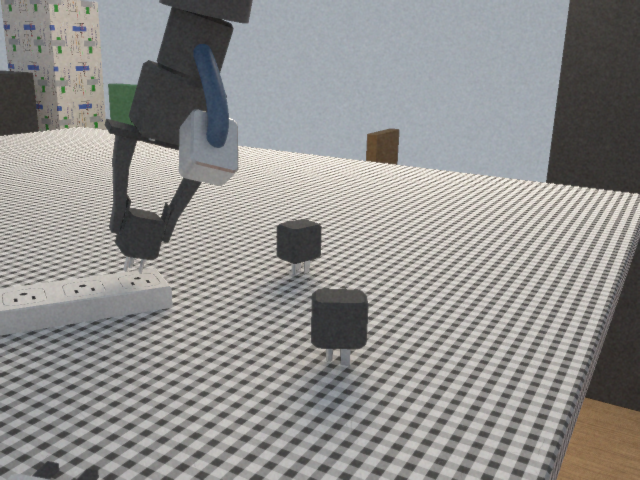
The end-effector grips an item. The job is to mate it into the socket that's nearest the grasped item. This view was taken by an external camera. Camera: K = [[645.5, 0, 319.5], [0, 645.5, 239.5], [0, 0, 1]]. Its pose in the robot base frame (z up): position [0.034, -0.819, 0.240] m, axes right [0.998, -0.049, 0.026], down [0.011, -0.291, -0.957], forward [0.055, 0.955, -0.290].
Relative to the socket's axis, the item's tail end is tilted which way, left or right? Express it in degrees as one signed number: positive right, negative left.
16.3
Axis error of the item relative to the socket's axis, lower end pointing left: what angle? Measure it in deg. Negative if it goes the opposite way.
16.3
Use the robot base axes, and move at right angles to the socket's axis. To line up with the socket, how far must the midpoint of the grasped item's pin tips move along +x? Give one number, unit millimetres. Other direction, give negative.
6
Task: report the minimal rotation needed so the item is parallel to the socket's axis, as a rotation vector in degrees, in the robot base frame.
[6, -15, 0]
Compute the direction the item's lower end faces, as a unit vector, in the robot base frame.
[-0.26, -0.11, -0.96]
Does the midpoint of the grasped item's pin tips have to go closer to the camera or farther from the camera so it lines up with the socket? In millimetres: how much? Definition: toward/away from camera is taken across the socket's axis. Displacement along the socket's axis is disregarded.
Hard to tell from this view: somewhere between 12 mm closer and 1 mm closer. I'd look again from closer, or from another side.
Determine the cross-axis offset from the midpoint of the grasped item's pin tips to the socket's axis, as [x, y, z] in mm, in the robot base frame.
[6.5, -1.8, 0.0]
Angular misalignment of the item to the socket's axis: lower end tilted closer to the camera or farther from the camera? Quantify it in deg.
Closer, 2.8°
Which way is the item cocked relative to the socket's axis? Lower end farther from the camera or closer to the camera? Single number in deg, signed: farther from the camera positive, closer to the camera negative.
-2.8
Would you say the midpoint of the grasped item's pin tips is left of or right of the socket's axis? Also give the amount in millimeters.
Left, 6 mm
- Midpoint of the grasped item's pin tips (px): [131, 269]
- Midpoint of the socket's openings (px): [138, 280]
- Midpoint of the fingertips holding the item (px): [139, 234]
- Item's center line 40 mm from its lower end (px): [142, 224]
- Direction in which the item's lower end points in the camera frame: [-0.28, 0.95, 0.16]
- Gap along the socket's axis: 9 mm
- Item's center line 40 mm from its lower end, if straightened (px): [128, 224]
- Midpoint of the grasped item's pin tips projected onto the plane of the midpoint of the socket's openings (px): [131, 279]
